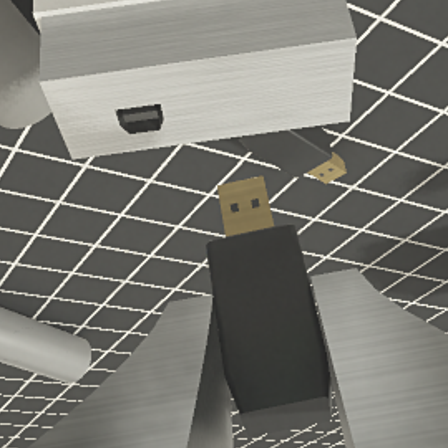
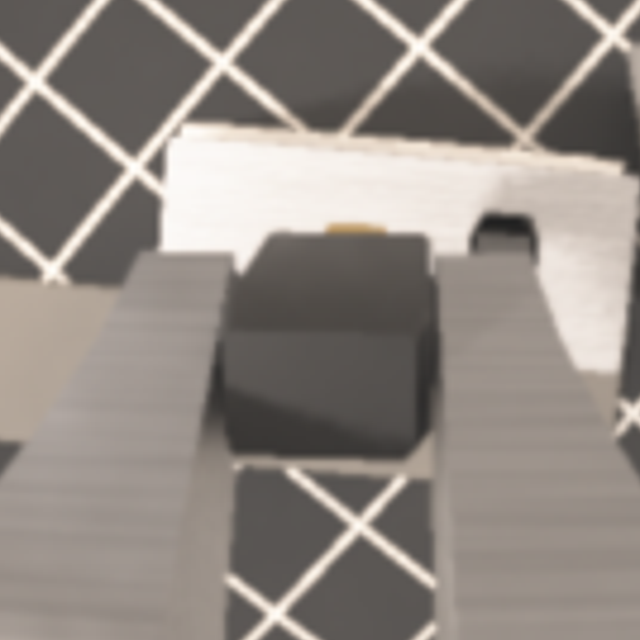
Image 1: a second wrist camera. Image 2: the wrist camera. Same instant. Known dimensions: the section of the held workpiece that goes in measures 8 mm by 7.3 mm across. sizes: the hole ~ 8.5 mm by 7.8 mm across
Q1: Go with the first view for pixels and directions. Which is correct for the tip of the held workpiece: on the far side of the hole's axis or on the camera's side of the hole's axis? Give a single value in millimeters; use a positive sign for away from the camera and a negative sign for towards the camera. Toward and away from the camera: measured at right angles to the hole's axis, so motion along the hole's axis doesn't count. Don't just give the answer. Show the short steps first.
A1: Leading end at x=243, y=192, hole at x=141, y=119
Gap along the axis ≈ 19.9 mm
Pushed straight in, it lands at x=230, y=105
Its miss has a component of 5.7 px towards the camera
Scale that way ≈ 3.36 px/mm
Offset = 5.7 / 3.36 = 1.7 mm
So: -1.7
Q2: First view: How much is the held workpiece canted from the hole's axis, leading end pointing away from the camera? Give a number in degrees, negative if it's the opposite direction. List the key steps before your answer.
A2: Leading end at x=243, y=192
30 mm back along its center line: x=273, y=346
If it were straight, that would be at x=267, y=355
The difference has a component of 7.9 px towards the camera
At about 2.49 px/mm, that's 7.9 / 2.49 = 3.2 mm
Its tail end leans asin(3.2 / 30) = 6° that way, so its leading end points away from the camera
So: 6
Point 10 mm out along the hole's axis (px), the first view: x=144, y=162
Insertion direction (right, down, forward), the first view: [-0.11, -0.82, 0.56]
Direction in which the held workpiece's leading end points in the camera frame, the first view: [-0.13, -0.76, 0.64]
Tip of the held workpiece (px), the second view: x=356, y=259
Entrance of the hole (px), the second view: x=504, y=245
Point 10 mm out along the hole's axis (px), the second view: x=514, y=255
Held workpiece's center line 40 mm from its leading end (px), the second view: x=320, y=391
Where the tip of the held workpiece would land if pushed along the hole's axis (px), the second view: x=358, y=239
